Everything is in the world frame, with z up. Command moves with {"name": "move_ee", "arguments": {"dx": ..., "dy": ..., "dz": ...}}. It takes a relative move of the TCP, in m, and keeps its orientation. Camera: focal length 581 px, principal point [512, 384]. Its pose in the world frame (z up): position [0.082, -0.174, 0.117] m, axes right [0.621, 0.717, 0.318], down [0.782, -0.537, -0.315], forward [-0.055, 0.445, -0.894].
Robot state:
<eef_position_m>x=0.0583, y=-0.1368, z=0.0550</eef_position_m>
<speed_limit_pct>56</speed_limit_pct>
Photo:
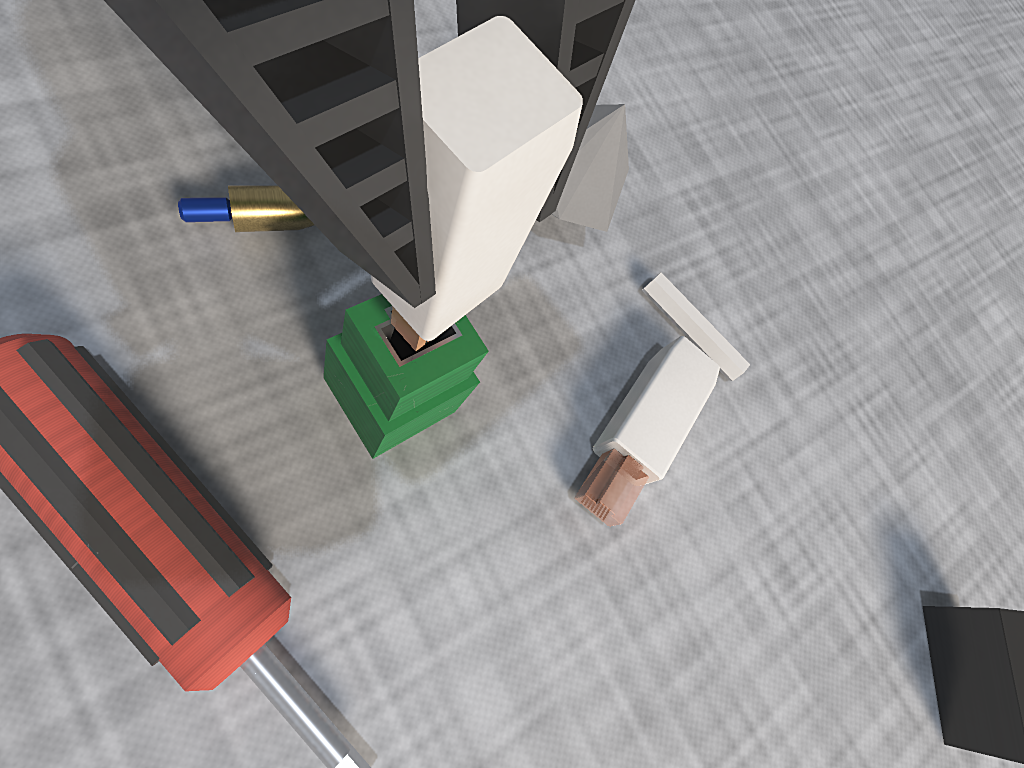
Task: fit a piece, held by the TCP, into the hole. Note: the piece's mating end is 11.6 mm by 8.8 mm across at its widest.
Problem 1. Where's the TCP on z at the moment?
0.0550 m
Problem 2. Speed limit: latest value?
56%
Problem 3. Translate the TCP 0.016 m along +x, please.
{"name": "move_ee", "arguments": {"dx": 0.0160, "dy": 0.0000, "dz": 0.0000}}
